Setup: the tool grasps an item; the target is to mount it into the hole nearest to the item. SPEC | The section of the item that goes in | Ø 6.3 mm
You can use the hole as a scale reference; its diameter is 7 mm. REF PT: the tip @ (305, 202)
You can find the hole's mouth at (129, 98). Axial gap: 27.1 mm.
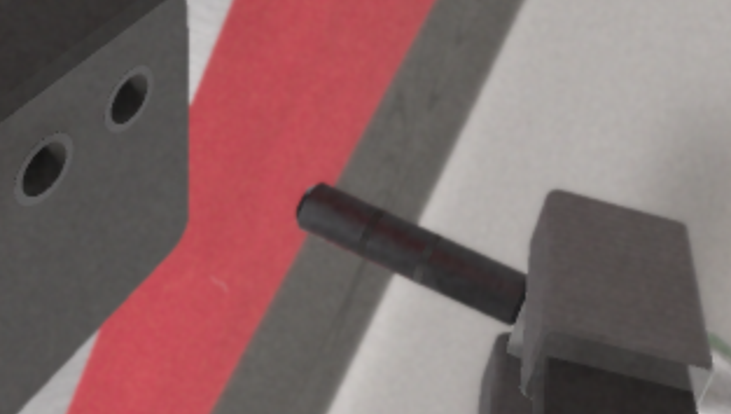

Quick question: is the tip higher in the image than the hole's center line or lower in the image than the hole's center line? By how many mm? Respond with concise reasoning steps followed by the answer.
Tip at (305, 202), hole at (129, 98)
Gap along the axis ≈ 27.1 mm
Pushed straight in, it lands at (116, 116)
Its miss has a component of 21.7 px down in the image
Scale that way ≈ 8.13 px/mm
Offset = 21.7 / 8.13 = 2.7 mm
=> lower, 2.7 mm
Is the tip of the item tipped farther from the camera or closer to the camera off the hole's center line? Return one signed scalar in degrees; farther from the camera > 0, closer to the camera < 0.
0
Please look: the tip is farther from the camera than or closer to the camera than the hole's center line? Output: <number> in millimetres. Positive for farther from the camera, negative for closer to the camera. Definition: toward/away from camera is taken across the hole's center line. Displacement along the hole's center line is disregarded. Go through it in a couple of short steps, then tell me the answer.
Tip at (305, 202), hole at (129, 98)
Gap along the axis ≈ 27.1 mm
Pushed straight in, it lands at (116, 116)
Its miss has a component of 2.8 px closer to the camera
Scale that way ≈ 4.03 px/mm
Offset = 2.8 / 4.03 = 0.7 mm
=> -0.7
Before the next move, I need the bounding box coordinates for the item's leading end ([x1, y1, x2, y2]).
[295, 185, 314, 219]
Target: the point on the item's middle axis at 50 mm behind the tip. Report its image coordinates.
(686, 376)
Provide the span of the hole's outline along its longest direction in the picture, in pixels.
56 px
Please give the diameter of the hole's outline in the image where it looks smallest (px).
28 px
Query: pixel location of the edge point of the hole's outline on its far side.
(141, 104)
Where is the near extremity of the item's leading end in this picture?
(299, 200)
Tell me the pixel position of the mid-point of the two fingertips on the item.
(580, 306)
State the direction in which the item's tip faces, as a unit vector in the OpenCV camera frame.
[-0.91, -0.38, 0.15]
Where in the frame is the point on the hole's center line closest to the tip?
(316, 183)
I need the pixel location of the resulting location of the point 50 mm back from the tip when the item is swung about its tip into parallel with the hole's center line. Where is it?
(686, 376)
